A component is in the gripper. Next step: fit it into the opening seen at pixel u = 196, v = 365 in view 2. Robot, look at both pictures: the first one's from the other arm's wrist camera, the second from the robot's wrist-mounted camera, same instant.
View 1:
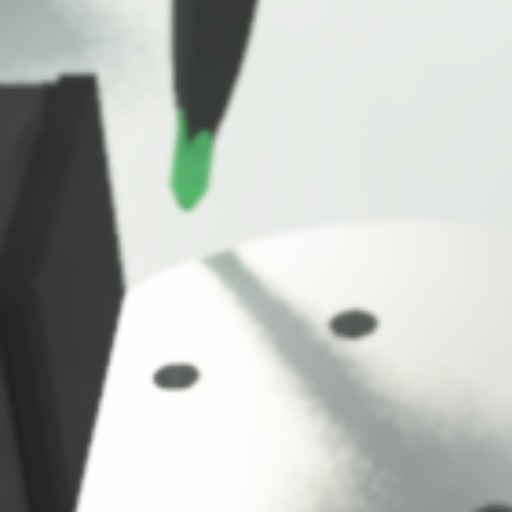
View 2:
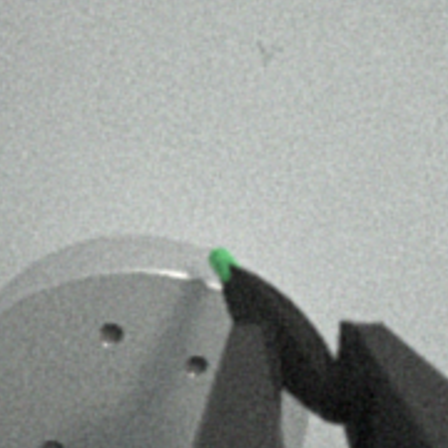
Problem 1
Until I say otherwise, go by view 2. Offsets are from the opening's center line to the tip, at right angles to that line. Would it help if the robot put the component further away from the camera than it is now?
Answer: Yes

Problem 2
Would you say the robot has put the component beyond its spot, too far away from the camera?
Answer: No

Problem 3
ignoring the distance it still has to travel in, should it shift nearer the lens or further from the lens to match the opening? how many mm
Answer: further from the lens, 21.9 mm

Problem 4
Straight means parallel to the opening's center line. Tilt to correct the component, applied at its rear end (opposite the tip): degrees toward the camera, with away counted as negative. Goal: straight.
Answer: 4°

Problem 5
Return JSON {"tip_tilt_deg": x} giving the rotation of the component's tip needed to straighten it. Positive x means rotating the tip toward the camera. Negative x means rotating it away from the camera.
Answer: {"tip_tilt_deg": -4}

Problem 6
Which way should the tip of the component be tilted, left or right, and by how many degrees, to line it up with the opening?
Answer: Right, 14 degrees

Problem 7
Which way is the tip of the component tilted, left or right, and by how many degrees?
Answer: Left, 14 degrees

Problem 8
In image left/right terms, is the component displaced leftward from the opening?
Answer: No

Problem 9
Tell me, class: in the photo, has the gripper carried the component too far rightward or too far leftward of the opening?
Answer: It has carried it too far rightward.
